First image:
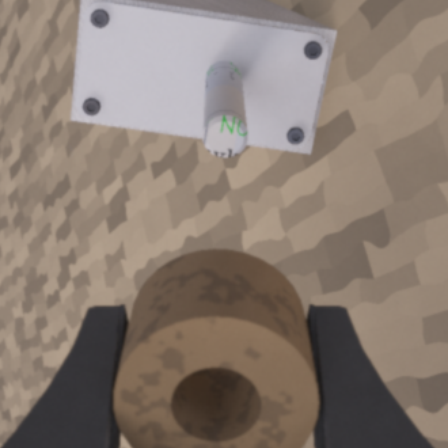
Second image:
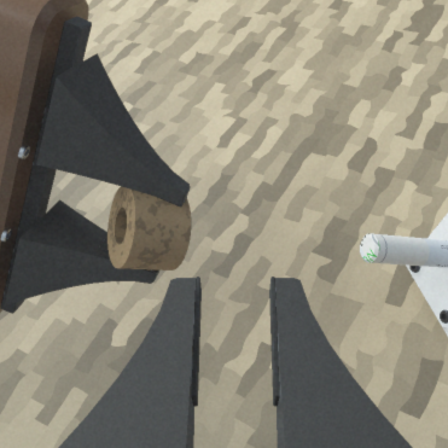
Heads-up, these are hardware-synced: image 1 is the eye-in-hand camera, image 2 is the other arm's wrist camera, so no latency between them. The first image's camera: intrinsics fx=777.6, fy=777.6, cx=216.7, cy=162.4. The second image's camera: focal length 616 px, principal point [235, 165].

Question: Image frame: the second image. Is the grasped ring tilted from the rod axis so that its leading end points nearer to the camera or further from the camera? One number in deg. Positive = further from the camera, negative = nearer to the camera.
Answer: +1.9
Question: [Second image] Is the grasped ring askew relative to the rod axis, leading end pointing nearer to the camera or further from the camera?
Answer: Further
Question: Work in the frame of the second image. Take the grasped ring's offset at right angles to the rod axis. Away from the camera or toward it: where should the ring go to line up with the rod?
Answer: Away from it
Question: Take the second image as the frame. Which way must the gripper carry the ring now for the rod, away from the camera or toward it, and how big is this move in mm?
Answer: Away from the camera, 1.8 mm.
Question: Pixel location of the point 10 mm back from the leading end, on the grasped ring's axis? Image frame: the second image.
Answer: [148, 227]
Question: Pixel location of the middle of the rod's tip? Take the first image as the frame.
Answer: [225, 138]
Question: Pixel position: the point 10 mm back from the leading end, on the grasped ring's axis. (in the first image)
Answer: [217, 362]
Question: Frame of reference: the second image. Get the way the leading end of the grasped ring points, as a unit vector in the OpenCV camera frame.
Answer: [0.87, 0.12, 0.47]
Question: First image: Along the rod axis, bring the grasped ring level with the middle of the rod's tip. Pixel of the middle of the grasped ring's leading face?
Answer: [217, 136]
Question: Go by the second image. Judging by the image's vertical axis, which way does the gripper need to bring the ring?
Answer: Down
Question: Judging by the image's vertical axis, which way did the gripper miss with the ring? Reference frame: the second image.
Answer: Up
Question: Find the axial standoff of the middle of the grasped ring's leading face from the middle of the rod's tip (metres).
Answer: 0.0877
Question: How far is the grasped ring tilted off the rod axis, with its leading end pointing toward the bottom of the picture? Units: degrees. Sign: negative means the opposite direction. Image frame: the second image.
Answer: -0.3
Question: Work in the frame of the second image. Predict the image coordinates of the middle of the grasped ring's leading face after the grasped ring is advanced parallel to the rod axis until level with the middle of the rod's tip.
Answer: [370, 245]
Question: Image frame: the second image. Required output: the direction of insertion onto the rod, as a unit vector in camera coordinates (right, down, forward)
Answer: [0.89, 0.12, 0.44]
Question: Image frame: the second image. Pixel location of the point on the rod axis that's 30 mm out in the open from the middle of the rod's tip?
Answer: [307, 243]
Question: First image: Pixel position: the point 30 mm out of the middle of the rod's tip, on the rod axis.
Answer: [226, 184]
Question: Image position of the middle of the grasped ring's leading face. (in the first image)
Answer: [217, 326]
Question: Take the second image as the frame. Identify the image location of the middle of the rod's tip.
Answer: [367, 247]
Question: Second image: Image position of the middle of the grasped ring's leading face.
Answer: [174, 229]
